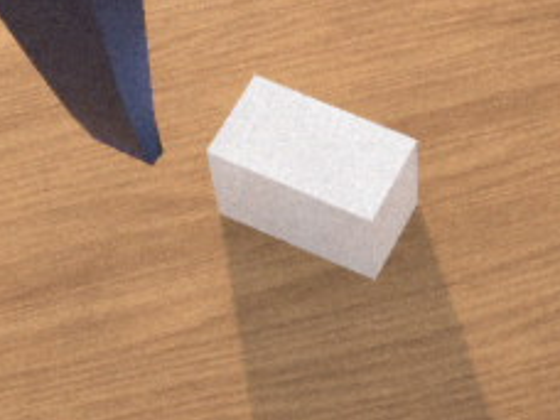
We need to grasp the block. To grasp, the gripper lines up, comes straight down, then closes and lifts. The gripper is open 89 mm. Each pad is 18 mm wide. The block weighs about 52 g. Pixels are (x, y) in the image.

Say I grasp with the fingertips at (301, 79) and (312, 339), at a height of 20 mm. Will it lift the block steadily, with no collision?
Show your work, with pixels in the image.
Way in: clear.
The fingers overlap it by 16 mm from their tips.
Width at the pads: 36 mm
Once gripped, the pads press on it head-on.
Weight: about 52 g
Center of mass: (315, 177), 3 mm horizontally from the middle of where it's gripped
The pads can hold that.
Answer: Yes
